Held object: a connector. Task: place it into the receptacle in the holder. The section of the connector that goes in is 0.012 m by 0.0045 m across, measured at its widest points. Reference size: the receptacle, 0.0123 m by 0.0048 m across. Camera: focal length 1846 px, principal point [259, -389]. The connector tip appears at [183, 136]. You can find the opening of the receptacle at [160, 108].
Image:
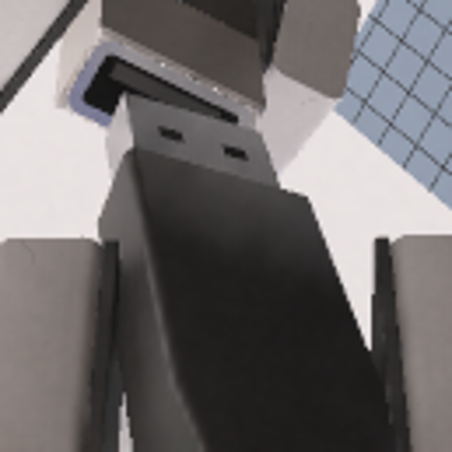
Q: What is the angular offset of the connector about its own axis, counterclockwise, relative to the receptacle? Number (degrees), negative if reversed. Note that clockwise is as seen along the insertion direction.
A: 8

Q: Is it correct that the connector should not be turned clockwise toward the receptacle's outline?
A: No
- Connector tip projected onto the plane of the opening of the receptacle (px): [182, 120]

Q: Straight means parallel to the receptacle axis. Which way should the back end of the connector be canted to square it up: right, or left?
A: It should be canted left.
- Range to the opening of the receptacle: 15.5 cm
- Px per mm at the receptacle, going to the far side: 11.4
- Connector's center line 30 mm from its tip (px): [241, 348]
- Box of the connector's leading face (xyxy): [103, 90, 262, 181]
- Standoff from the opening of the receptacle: 2.8 mm

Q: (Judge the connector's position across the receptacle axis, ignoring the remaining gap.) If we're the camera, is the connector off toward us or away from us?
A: away from us

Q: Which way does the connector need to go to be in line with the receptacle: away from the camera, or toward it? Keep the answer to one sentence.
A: It needs to go toward the camera.

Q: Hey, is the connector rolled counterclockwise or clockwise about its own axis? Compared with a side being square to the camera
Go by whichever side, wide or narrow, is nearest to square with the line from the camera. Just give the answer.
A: Clockwise

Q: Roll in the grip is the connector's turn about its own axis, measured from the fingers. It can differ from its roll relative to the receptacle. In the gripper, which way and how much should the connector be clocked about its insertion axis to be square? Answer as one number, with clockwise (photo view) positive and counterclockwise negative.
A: -21°
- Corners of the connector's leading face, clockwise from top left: [122, 90], [262, 131], [242, 181], [103, 141]

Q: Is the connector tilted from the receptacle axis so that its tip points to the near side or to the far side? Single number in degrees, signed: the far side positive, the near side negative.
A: 1

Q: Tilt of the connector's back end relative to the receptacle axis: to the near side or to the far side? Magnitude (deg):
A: Near side, 1°
